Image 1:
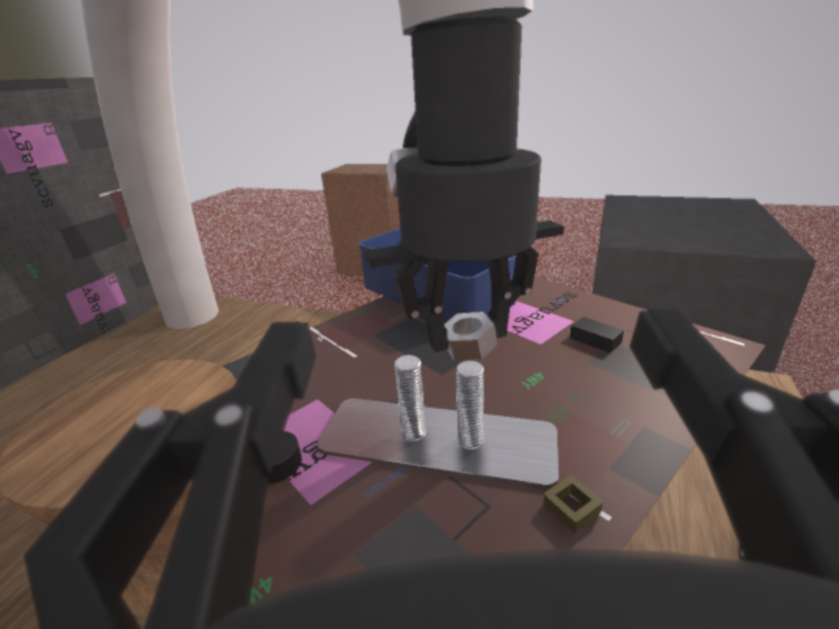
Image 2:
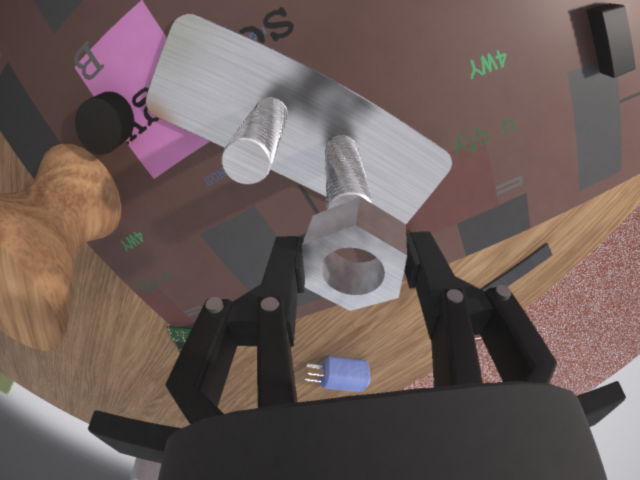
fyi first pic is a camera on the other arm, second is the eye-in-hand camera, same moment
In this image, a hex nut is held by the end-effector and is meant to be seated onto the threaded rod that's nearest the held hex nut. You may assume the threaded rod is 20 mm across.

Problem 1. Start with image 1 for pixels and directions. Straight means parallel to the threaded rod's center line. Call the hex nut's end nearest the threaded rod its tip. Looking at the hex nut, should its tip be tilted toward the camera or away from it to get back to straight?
toward

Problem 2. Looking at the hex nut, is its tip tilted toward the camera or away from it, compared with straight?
away

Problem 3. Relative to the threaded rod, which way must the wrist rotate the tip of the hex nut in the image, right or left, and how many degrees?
Left, 9 degrees

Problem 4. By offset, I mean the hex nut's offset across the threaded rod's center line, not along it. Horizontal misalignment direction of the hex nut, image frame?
right
